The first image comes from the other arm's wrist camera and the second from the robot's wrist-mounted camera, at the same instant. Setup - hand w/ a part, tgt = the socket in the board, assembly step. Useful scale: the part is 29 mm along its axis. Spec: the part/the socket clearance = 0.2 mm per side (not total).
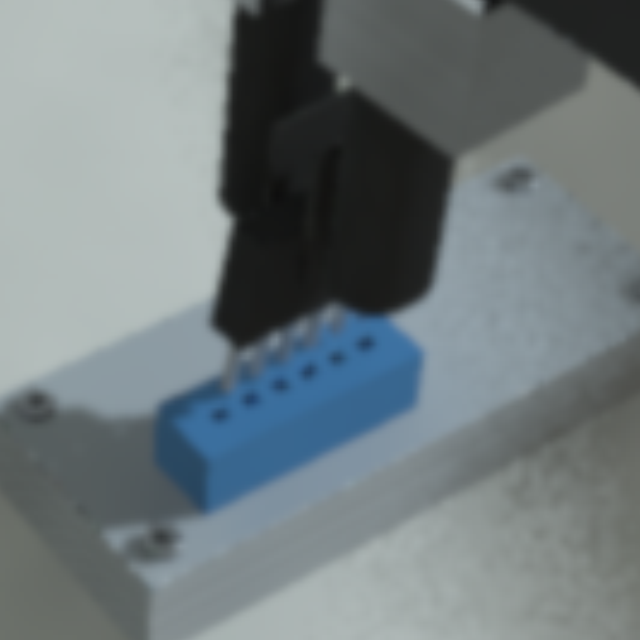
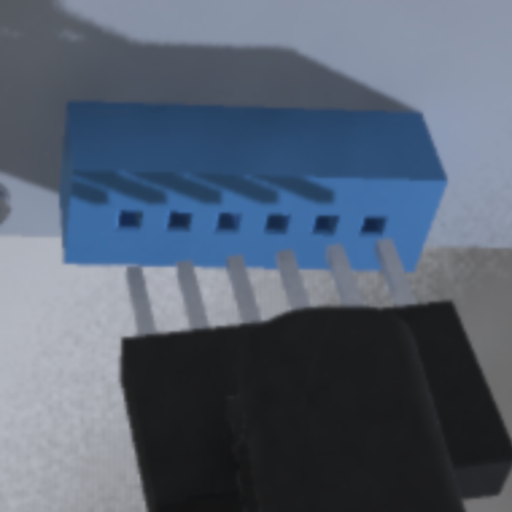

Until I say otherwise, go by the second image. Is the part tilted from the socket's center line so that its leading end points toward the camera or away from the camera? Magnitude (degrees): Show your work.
If it were straight, the part would be seen about 44° from end-on
It's seen about 49° from end-on
Its tail end leans 49 - 44 = 5° away from the camera, so its leading end points toward the camera
=> 5 degrees toward
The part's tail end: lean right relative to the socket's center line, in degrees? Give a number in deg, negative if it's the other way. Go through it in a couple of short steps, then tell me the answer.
Leading end at [259, 258]
10 mm back along its center line: [282, 334]
If it were straight, that would be at [274, 329]
The difference has a component of 6.8 px right
At about 10.68 px/mm, that's 6.8 / 10.68 = 0.6 mm
Its tail end leans asin(0.6 / 10) = 3° that way, so its leading end points left
=> 3
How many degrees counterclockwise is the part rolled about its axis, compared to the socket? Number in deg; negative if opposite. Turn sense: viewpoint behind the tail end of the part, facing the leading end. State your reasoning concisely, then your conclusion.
Across its leading end, its midline runs from [125, 272] to [390, 243]
Matched to the socket, that would run from [126, 263] to [387, 252]
So it's rolled about 5° counterclockwise
=> 5
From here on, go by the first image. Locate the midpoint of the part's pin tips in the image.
[296, 351]
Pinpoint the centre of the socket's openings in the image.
[293, 377]
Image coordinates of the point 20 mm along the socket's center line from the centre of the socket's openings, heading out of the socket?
[303, 270]
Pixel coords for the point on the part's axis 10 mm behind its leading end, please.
[309, 298]
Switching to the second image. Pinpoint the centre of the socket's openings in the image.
[251, 223]
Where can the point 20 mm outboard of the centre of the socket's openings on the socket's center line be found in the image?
[283, 366]
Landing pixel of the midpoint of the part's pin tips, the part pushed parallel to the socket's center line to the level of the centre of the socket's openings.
[251, 224]
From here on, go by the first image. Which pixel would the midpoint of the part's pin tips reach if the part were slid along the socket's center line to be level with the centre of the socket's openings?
[293, 377]
